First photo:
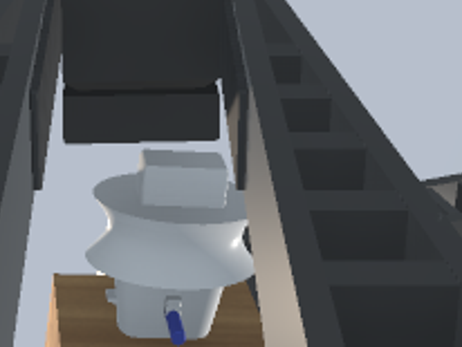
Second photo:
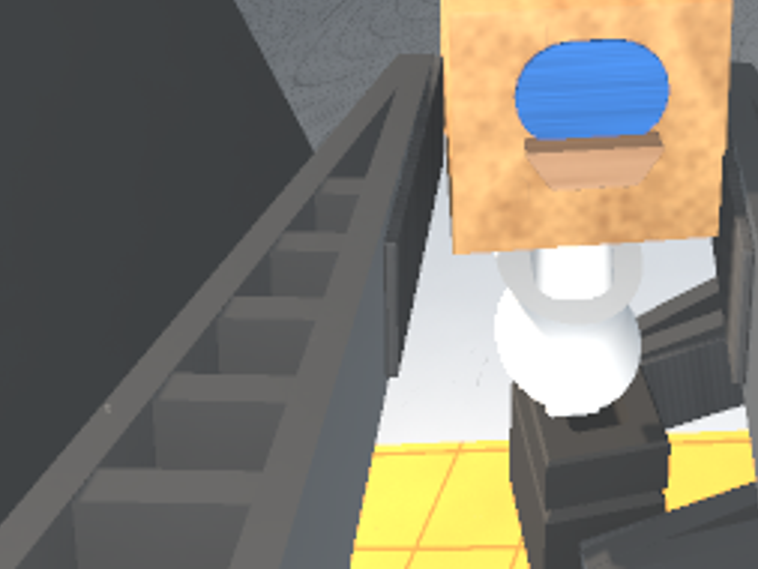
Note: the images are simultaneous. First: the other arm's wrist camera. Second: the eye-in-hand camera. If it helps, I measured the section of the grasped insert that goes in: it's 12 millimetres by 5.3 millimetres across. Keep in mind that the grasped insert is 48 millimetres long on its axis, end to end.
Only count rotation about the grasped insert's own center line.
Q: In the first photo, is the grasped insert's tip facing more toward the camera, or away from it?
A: toward

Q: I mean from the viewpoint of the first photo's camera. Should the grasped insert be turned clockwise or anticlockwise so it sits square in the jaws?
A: anticlockwise

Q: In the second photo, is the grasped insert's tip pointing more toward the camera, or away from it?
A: away

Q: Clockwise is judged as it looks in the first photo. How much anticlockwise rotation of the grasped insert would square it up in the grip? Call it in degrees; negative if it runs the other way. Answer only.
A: 8

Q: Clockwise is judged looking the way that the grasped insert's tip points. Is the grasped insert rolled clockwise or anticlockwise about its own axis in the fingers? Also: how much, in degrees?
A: anticlockwise, 8°

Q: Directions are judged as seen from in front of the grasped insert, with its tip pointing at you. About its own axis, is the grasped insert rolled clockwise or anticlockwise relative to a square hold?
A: clockwise
